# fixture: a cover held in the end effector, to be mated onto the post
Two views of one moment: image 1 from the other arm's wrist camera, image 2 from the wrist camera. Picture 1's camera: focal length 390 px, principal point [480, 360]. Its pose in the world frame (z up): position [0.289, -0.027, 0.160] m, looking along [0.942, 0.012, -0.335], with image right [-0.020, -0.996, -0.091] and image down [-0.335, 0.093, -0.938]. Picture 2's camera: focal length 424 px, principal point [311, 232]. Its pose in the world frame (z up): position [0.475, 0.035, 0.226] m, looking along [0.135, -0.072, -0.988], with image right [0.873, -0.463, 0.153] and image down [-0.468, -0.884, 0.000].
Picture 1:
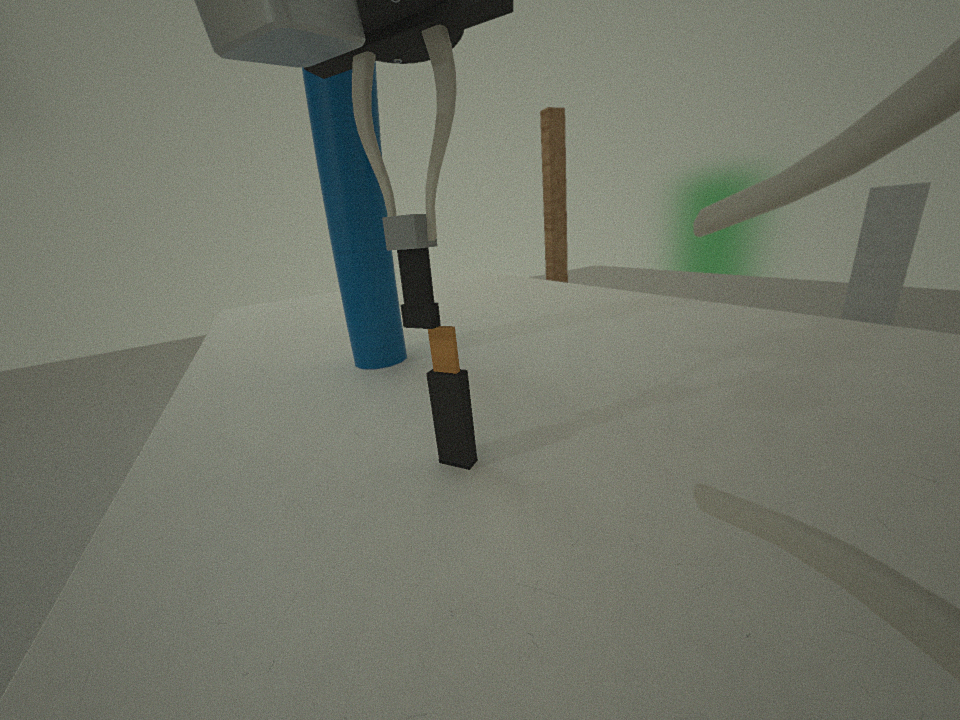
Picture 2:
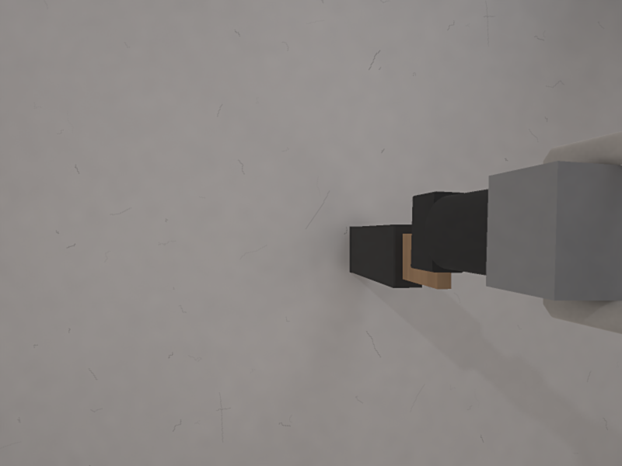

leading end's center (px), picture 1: [422, 326]
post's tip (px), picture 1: [441, 326]
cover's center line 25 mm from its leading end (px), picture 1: [417, 286]
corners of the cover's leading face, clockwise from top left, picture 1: [402, 327], [412, 324], [441, 325], [432, 329]
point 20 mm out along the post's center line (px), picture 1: [436, 295]
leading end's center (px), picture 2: [425, 232]
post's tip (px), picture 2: [444, 261]
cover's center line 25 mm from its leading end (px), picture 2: [470, 232]
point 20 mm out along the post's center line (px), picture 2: [478, 266]
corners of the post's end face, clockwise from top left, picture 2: [437, 233], [451, 233], [451, 289], [437, 289]
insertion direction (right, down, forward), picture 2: [-0.15, 0.00, 0.99]
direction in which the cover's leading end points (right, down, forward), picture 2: [-0.19, 0.00, 0.98]
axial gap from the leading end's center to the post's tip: 2 mm
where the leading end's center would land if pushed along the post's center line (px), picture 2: [423, 232]
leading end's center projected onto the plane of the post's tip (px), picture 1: [422, 329]
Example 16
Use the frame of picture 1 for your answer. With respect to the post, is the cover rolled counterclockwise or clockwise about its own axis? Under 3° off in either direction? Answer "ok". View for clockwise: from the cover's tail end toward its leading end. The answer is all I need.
ok
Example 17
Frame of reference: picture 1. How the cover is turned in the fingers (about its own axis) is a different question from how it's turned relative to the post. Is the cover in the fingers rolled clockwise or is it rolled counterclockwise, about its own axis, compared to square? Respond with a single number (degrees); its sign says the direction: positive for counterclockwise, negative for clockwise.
-1.6
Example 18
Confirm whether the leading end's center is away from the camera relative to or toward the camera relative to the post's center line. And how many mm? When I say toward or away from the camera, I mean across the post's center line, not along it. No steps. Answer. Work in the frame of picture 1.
0 mm
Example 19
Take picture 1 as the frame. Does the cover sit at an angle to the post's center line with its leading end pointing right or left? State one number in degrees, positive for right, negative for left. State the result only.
-1.3
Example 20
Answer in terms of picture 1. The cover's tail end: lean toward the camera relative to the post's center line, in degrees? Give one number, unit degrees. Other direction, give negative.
-1.7
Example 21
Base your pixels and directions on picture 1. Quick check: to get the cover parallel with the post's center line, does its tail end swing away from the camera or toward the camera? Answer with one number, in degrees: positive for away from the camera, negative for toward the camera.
-1.7
